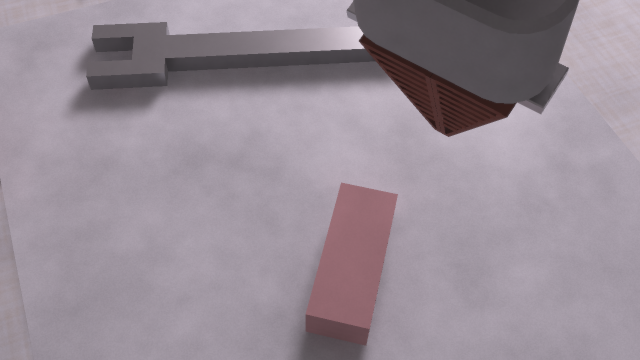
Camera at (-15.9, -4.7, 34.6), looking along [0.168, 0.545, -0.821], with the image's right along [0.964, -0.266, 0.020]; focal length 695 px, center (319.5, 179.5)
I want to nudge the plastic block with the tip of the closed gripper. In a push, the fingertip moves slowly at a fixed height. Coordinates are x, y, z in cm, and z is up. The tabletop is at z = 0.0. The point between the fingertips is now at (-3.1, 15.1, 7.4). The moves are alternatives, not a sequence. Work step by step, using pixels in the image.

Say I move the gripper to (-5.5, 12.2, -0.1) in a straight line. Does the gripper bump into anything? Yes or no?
Path of the gripper's tip: (447, 123) to (403, 254)
Height above the table: 7.4 cm to -0.1 cm
After 6.8 cm, a finger hits the plastic block at (390, 228).
Answer: Yes

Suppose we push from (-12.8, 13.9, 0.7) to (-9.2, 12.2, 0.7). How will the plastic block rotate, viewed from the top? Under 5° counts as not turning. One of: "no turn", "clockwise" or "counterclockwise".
Center of mass: (353, 260)
Path: (272, 250) to (343, 262)
The line of the push goes through the center of mass.
That leaves almost no lever to turn it.
Answer: no turn

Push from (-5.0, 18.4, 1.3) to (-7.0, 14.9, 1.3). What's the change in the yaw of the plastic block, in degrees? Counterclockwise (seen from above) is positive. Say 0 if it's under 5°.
Center of mass: (353, 260)
Path: (381, 153) to (366, 208)
The line of the push goes through the center of mass.
That leaves almost no lever to turn it.
Answer: 0

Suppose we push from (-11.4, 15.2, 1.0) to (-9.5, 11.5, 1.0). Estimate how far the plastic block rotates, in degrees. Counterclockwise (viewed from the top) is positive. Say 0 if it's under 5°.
Center of mass: (353, 260)
Path: (291, 223) to (341, 272)
Looking along the push, its line passes 0.9 cm right of the center of mass.
Pushing on the right turns it counterclockwise.
Answer: 13

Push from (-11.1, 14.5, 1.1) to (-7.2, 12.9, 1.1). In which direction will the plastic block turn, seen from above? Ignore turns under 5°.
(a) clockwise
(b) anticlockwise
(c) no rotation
Center of mass: (353, 260)
Path: (298, 230) to (374, 239)
Looking along the push, its line passes 1.5 cm left of the center of mass.
Pushing on the left turns it clockwise.
Answer: a
